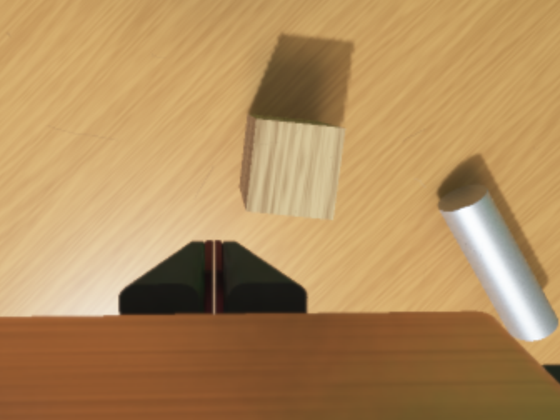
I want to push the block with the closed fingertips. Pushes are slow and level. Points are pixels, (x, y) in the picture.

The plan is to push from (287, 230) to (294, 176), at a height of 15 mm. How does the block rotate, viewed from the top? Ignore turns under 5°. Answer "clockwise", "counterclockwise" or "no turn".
counterclockwise
